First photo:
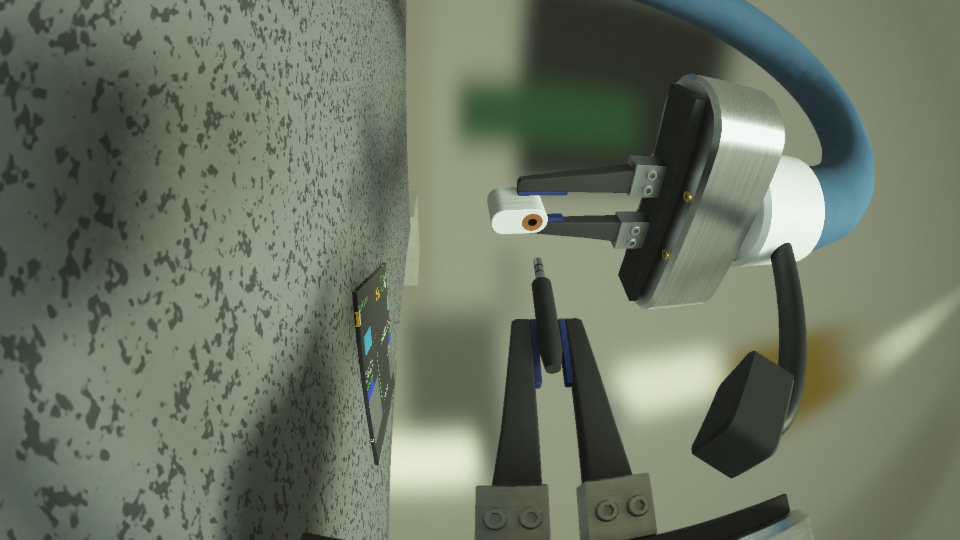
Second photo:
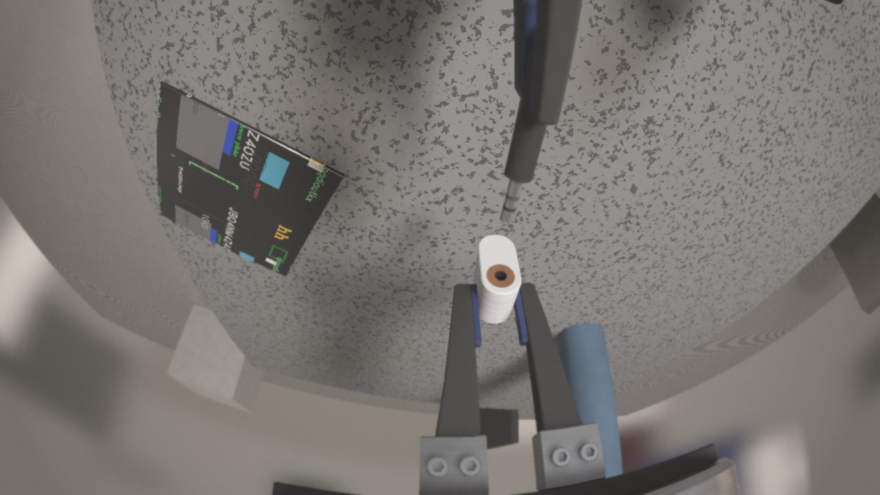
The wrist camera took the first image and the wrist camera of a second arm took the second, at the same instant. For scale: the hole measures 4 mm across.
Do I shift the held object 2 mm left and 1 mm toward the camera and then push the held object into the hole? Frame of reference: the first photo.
No. That move goes the wrong way. Swing the held object's rear end 4 deg right and 7 deg away from the camera, pivoting on its leading end. Move the held object 2 mm right and 1 mm toward the camera. Then slide it straight in.
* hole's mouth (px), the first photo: (532,222)
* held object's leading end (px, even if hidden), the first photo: (537,260)
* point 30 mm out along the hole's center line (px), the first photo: (547,271)
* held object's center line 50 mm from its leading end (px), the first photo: (553,368)
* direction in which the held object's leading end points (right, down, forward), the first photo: [0.04, -0.61, 0.79]
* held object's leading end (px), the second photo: (505,220)
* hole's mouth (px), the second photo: (500,275)
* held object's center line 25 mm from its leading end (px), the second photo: (528,134)
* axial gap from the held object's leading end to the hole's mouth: 22 mm
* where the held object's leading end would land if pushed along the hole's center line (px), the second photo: (494,271)
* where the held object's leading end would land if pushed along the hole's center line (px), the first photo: (527,225)
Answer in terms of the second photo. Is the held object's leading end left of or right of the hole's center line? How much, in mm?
left, 2 mm
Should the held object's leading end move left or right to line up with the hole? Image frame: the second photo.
right
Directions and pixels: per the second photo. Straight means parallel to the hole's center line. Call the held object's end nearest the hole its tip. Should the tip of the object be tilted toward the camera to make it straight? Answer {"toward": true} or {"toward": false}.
{"toward": false}
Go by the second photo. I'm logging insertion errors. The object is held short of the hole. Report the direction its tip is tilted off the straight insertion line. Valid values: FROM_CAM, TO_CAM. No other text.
TO_CAM
